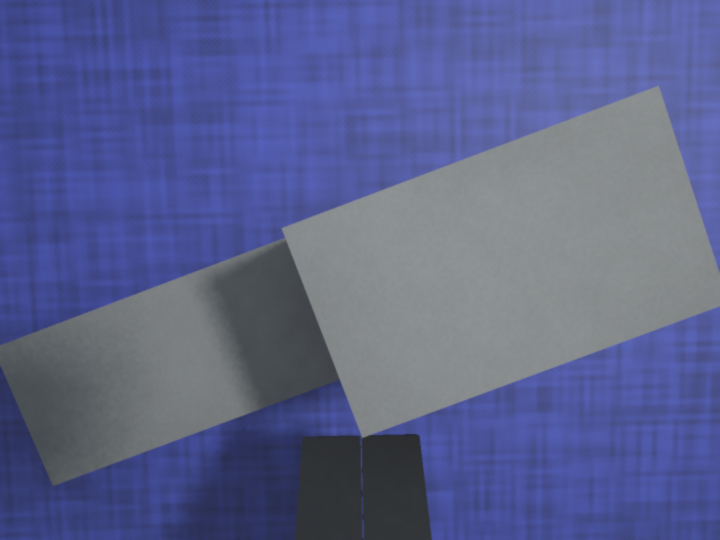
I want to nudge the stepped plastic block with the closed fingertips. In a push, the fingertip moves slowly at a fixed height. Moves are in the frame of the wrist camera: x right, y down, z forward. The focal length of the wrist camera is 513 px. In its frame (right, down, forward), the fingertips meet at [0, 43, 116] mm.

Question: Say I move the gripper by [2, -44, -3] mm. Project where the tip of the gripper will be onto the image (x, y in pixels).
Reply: [372, 265]

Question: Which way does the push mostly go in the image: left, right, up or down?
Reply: up

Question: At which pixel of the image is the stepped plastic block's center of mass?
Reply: [384, 286]

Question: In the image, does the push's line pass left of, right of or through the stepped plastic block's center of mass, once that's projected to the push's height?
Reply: Left of it

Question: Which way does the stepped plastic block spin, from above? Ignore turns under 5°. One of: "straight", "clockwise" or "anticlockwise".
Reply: clockwise

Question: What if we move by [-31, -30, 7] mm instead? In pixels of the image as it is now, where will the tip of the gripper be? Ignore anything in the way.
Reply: [230, 324]
